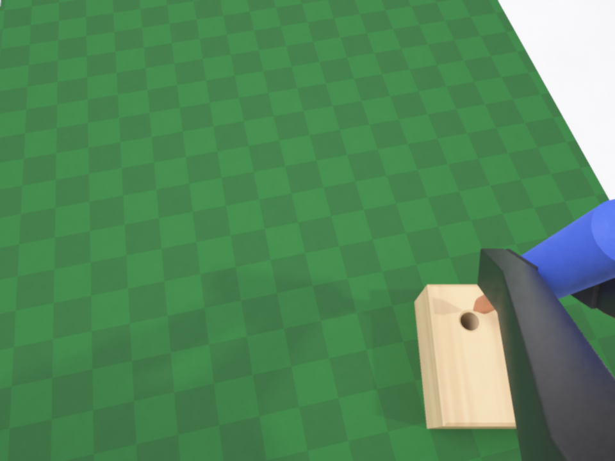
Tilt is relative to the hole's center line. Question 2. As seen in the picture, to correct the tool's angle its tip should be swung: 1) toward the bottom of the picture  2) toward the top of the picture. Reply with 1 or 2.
1
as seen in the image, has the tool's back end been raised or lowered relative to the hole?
it's been lowered.
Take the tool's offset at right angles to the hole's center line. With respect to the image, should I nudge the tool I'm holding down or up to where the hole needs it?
down
